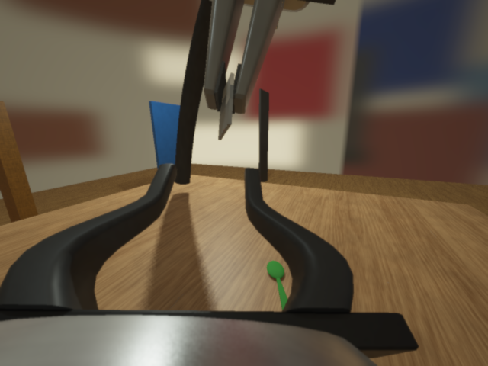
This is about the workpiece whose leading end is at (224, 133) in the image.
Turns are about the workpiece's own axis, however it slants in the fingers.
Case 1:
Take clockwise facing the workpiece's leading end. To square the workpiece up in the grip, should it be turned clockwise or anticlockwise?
anticlockwise
